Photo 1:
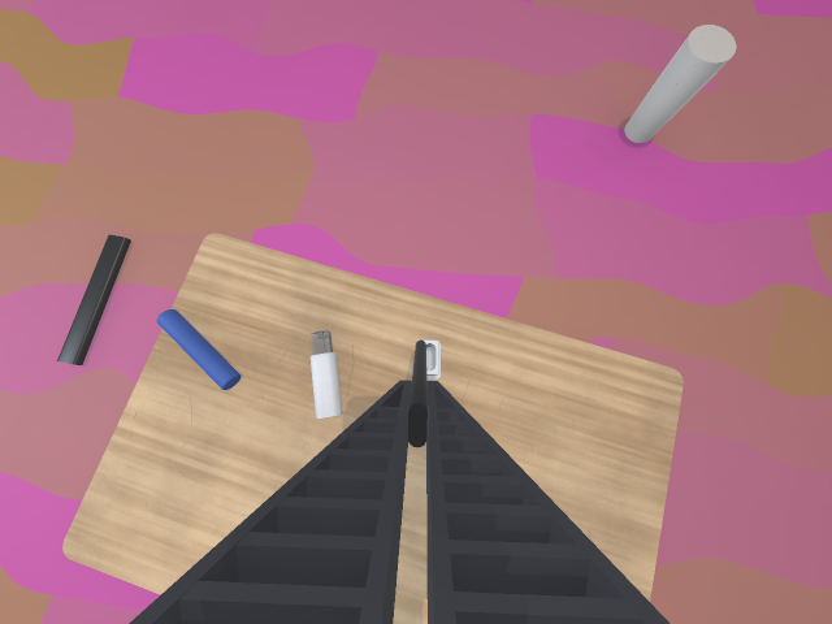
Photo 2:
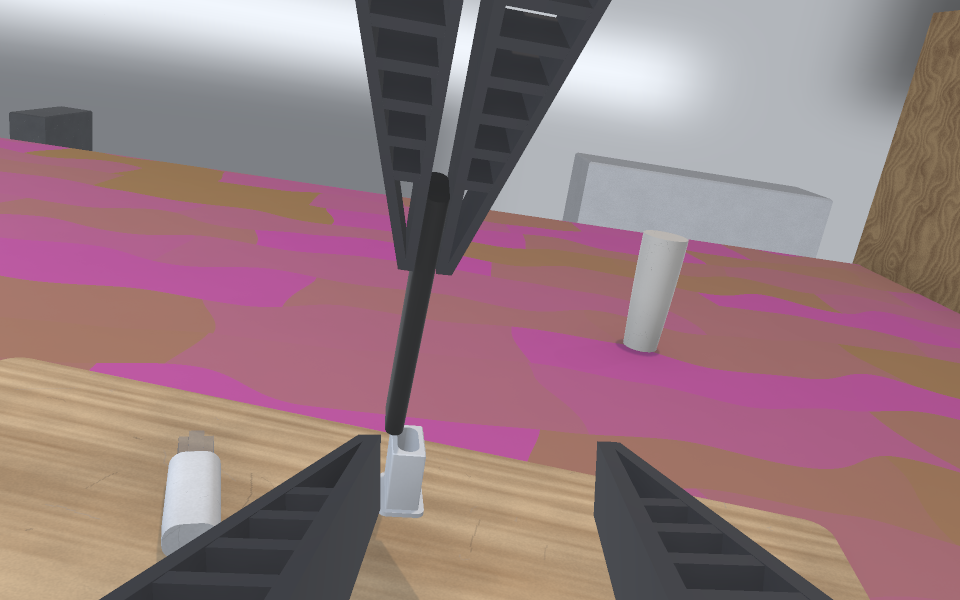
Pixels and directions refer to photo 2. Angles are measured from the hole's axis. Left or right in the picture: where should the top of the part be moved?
Left

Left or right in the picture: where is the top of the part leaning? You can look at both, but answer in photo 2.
Right

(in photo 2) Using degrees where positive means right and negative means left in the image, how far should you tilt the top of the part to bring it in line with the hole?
-2°

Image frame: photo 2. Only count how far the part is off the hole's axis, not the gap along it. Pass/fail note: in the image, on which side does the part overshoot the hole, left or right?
Left

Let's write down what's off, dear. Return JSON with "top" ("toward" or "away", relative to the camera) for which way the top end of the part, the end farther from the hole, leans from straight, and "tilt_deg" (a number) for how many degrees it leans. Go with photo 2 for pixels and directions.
{"top": "toward", "tilt_deg": 21}
